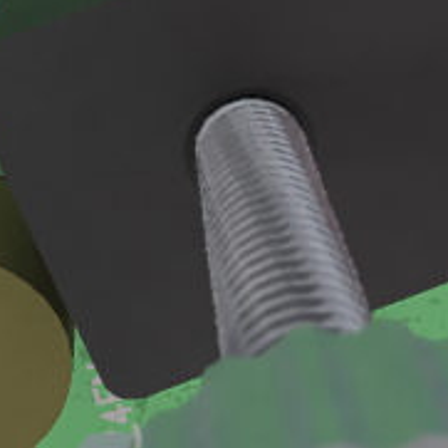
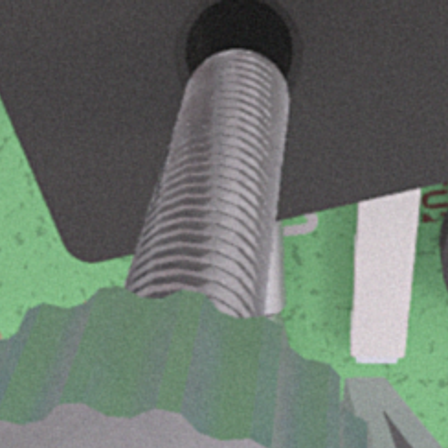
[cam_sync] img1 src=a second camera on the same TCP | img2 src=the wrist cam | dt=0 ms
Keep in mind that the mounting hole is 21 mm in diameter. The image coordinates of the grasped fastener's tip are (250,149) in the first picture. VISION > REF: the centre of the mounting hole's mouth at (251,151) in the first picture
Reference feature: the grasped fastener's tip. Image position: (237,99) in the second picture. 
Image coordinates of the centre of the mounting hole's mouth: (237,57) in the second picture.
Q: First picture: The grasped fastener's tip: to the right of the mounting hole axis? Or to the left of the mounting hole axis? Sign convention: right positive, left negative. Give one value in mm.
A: -0.1
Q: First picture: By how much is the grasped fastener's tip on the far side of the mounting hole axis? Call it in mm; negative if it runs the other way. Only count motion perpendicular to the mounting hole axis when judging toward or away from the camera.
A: -4.5
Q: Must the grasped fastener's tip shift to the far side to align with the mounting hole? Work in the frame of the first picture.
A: Yes
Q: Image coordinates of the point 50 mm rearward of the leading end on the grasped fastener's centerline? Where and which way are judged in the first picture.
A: (282,278)
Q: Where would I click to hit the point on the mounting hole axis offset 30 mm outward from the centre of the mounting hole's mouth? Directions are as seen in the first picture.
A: (268,217)
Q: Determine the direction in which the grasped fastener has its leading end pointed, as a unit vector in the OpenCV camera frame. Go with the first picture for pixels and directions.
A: [-0.18, -0.32, 0.93]
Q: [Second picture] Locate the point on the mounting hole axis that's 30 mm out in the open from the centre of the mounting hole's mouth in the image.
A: (222,121)
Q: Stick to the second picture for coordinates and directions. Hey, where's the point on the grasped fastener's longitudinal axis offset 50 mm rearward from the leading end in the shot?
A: (208,230)
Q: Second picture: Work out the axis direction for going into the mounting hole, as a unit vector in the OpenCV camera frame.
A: [0.16, -0.64, 0.75]
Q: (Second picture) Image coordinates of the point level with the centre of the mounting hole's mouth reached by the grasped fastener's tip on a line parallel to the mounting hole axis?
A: (241,79)
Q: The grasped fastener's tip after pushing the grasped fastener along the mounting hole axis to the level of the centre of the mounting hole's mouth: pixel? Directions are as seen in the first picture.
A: (245,129)
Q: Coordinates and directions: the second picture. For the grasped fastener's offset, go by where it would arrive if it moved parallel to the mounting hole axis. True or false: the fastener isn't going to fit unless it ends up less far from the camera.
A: True
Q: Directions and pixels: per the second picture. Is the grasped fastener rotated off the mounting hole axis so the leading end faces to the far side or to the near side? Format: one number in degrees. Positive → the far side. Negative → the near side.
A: 0
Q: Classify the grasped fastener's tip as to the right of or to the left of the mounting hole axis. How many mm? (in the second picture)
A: Right, 1.7 mm
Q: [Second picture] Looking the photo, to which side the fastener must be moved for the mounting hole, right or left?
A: Left
